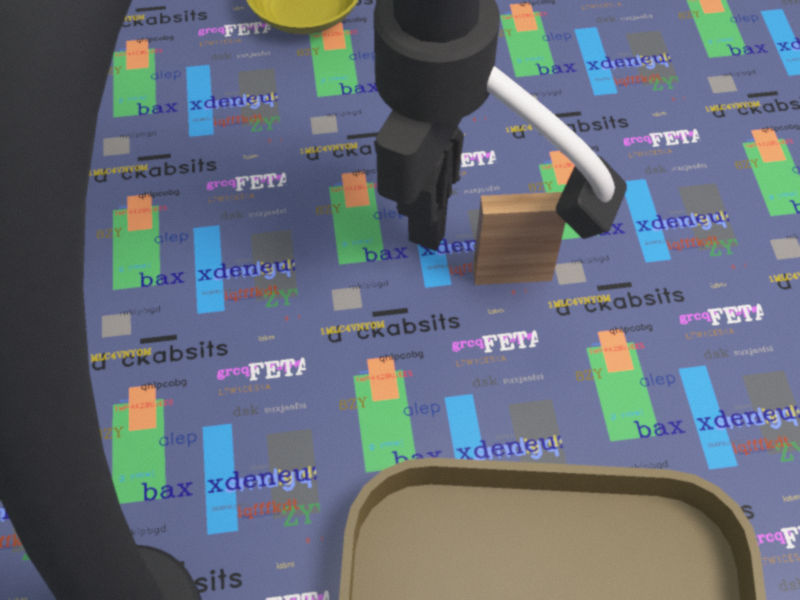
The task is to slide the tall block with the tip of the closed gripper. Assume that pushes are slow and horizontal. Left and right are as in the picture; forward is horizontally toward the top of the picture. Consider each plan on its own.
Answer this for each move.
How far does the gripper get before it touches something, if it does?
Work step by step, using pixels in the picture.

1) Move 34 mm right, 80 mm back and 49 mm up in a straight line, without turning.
Path of the gripper's tip: (426, 237) to (481, 293)
Height above the table: 13 mm to 62 mm
After 39 mm, a finger hits the tall block at (481, 195).
Answer: About 39 mm

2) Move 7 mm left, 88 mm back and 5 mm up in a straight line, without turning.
Path of the gripper's tip: (426, 237) to (417, 336)
Height above the table: 13 mm to 18 mm
Nothing is in the way.
Answer: All the way

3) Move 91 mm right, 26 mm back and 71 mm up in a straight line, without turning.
Path of the gripper's tip: (426, 237) to (562, 209)
Height above the table: 13 mm to 84 mm
After 31 mm, a finger hits the tall block at (480, 199).
Answer: About 31 mm
